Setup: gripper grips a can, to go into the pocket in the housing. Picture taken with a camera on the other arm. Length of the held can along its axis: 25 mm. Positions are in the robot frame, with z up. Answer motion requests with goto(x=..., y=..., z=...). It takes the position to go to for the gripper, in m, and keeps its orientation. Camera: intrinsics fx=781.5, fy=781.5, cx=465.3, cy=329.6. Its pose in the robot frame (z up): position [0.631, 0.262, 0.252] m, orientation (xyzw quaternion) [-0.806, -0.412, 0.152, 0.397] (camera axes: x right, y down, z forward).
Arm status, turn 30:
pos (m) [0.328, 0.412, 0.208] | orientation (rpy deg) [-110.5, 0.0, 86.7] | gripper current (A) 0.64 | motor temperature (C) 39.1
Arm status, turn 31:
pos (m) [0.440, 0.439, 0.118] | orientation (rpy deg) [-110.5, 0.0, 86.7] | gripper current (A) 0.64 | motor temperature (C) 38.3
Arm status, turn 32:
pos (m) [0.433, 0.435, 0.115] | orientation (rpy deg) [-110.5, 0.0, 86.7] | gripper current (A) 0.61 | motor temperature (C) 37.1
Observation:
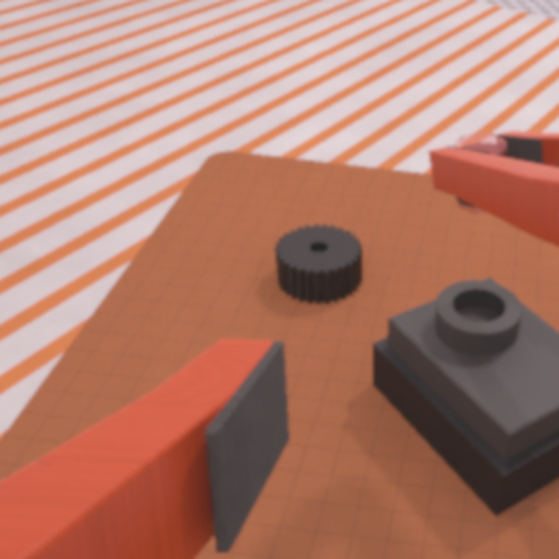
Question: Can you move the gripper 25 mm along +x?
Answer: goto(x=0.458, y=0.435, z=0.115)
